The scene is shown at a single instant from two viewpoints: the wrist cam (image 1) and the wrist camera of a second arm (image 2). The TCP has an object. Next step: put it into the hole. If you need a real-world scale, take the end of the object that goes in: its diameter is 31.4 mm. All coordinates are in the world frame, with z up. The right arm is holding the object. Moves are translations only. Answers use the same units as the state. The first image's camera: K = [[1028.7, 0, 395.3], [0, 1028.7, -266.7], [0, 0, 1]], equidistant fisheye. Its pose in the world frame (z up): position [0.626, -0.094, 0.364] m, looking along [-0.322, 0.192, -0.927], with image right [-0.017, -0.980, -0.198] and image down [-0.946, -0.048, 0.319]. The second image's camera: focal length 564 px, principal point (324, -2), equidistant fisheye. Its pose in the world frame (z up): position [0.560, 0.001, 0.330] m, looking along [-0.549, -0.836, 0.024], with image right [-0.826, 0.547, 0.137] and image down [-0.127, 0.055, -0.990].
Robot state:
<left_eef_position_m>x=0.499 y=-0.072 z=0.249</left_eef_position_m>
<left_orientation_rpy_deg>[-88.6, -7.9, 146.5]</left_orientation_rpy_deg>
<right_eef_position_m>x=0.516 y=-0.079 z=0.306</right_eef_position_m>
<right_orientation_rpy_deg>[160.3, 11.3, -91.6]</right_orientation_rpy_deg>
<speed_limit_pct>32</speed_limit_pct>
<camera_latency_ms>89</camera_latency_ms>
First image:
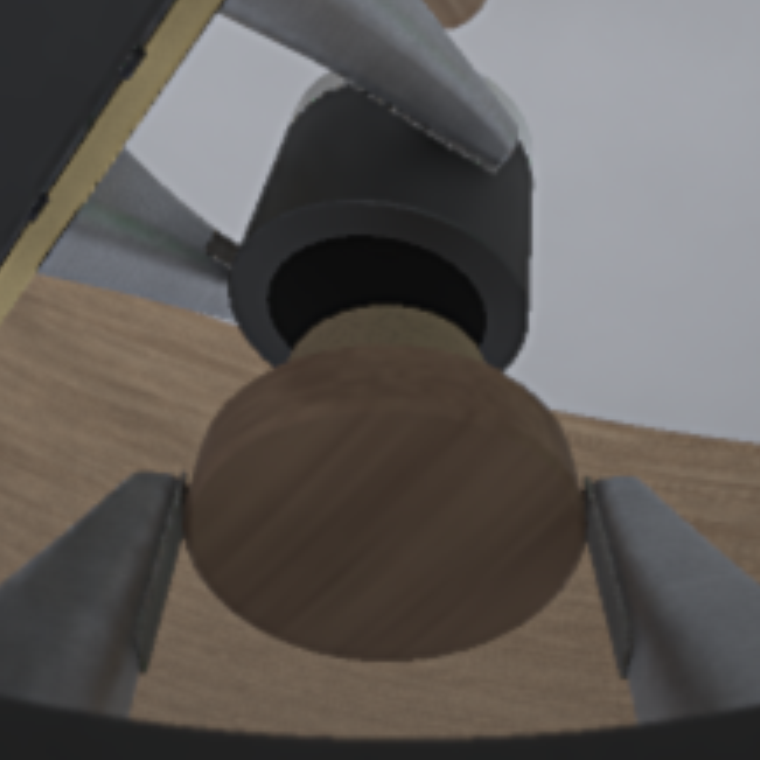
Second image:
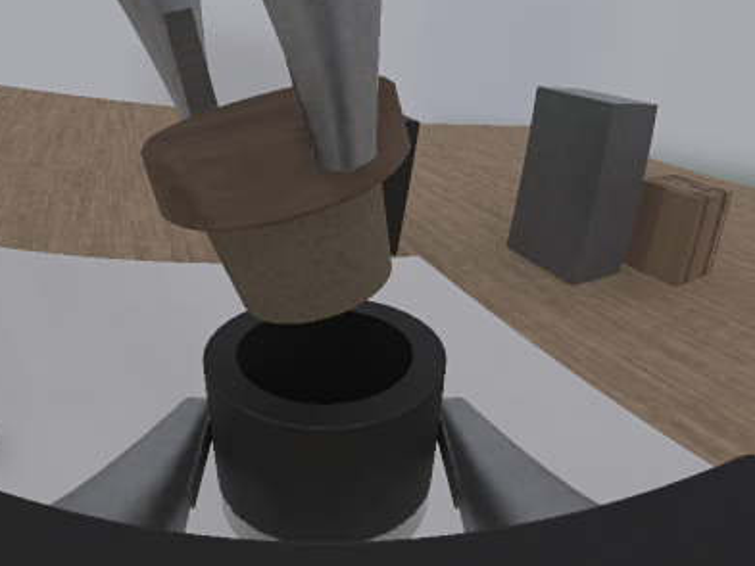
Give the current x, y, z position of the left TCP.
x=0.499 y=-0.072 z=0.249
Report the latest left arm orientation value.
[-88.6, -7.9, 146.5]
